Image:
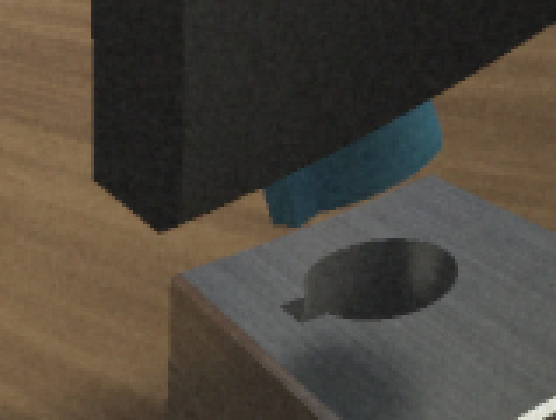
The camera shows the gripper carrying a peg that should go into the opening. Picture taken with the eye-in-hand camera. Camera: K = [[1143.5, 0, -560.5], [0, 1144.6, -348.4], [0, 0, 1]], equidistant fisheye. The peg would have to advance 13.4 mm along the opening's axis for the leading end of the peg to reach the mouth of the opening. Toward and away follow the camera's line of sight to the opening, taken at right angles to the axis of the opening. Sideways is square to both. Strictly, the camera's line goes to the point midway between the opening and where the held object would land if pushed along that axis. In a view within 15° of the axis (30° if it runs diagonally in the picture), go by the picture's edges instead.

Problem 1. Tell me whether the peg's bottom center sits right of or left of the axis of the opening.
left
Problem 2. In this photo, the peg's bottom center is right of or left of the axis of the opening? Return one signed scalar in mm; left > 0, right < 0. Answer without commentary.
2.1
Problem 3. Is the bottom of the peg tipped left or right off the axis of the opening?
right
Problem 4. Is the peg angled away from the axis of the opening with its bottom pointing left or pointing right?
right
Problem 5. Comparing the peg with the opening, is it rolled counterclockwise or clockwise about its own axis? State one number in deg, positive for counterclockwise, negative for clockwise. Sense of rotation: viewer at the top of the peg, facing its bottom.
8
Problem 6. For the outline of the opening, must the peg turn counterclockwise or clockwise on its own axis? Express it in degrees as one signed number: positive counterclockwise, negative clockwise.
-8
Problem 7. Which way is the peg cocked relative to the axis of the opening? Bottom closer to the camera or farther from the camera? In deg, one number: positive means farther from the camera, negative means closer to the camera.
-6
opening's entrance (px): [379, 277]
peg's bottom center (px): [366, 171]
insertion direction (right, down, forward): [0.16, 0.98, -0.14]
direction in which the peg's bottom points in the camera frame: [0.27, 0.88, -0.40]
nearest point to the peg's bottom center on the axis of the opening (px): [385, 163]
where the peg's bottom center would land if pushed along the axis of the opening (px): [361, 285]
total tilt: 17 deg
